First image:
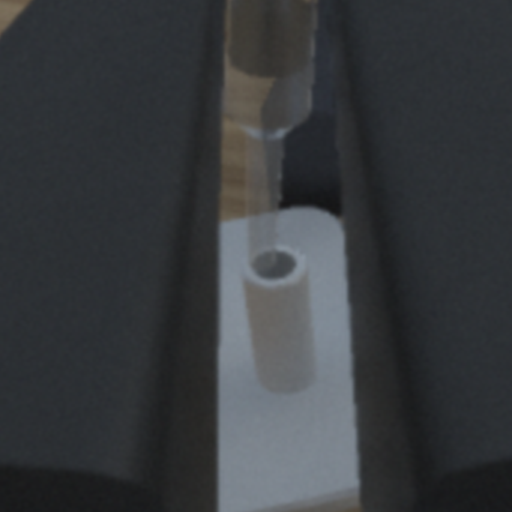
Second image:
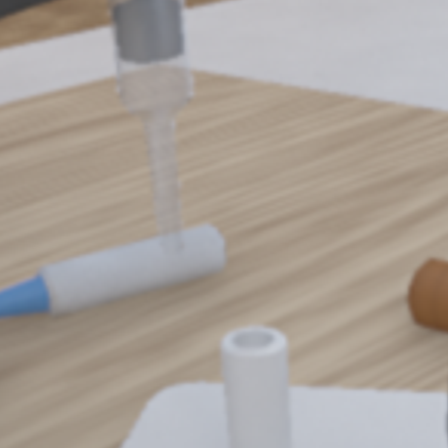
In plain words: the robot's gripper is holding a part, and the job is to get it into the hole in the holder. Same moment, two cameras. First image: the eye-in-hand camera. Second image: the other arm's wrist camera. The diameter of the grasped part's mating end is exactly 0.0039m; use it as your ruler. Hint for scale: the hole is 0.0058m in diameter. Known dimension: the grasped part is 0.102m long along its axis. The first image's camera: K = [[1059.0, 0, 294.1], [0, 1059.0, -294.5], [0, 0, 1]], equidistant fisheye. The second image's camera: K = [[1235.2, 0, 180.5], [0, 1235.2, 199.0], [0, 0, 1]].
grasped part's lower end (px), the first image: (261, 262)
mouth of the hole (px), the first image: (273, 265)
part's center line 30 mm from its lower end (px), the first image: (269, 41)
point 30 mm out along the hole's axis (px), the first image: (252, 80)
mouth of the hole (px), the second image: (253, 339)
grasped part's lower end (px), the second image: (172, 249)
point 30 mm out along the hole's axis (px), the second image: (237, 121)
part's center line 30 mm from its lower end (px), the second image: (150, 37)
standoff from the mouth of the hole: 11.4 mm
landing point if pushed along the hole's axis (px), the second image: (179, 327)
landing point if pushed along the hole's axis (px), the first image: (269, 326)
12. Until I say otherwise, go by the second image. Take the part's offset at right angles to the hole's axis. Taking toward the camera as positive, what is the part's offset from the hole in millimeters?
-5.9 mm
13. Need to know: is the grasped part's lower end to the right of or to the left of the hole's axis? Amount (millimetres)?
left, 9.8 mm
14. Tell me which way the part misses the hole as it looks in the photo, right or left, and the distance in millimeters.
Left, 9.8 millimeters
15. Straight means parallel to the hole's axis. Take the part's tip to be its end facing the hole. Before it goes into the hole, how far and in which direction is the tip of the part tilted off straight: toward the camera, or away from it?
7° away from the camera
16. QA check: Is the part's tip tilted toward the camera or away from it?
The tip is tilted 7° away from the camera.
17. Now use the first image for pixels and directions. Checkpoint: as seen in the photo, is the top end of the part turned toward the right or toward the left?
right
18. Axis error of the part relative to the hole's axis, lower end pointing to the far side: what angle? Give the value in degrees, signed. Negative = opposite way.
-3
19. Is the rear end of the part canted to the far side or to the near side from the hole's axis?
far side
